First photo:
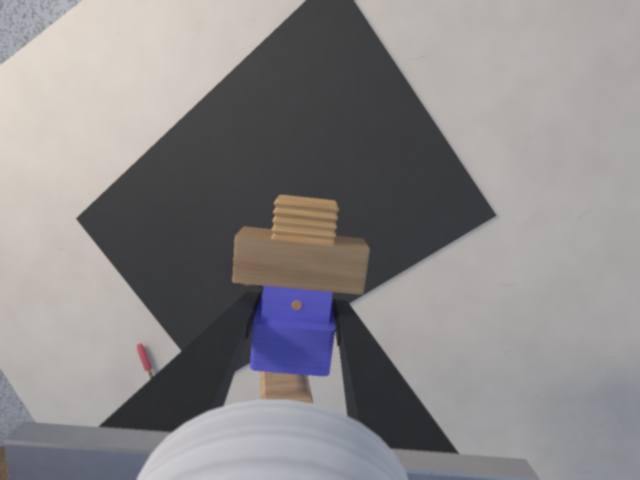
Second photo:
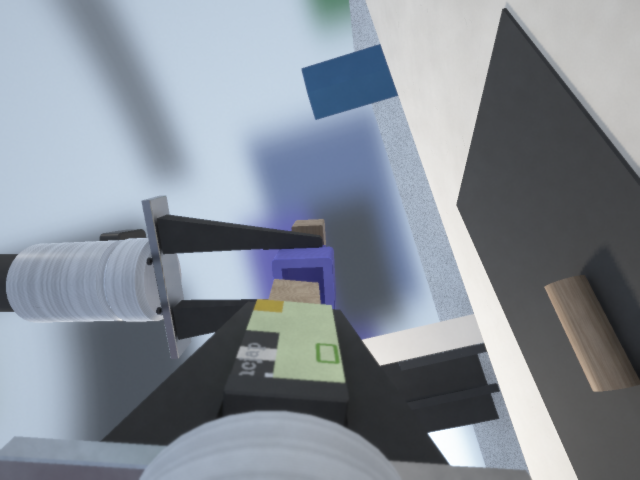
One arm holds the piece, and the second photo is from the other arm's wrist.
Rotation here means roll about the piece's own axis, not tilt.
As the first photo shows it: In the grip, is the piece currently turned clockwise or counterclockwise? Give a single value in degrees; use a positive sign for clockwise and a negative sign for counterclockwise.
0
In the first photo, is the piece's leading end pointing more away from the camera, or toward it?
Away
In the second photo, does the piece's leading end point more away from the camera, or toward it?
Toward
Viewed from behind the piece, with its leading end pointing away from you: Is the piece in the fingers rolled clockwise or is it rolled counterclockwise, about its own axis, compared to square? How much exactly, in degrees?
0 deg
